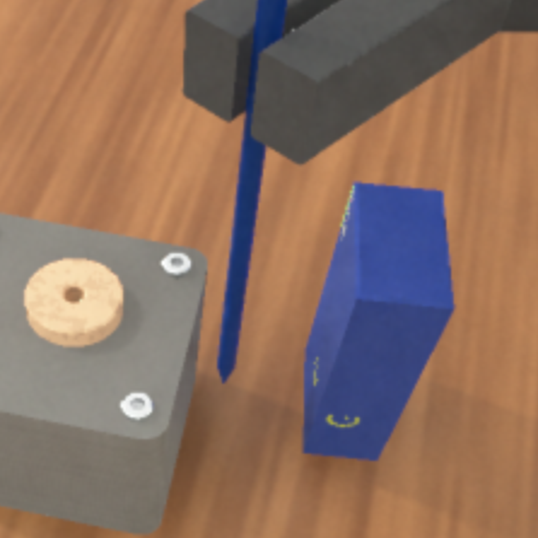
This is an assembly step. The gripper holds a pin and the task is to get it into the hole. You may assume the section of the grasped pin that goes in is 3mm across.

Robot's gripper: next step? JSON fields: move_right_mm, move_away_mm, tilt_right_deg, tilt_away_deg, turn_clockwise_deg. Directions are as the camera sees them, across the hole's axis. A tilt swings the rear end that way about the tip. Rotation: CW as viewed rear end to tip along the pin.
{"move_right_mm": -25.3, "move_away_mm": 18.0, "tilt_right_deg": 1, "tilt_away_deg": -3, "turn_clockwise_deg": 0}

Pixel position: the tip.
(223, 382)

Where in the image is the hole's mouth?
(73, 293)

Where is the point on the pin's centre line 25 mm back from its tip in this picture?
(238, 269)

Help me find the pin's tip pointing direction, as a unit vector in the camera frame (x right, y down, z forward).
[-0.02, 0.54, 0.84]

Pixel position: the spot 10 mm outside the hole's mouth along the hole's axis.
(70, 251)

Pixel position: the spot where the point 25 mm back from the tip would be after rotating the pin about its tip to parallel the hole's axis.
(241, 275)

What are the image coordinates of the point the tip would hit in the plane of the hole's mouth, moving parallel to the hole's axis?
(223, 383)
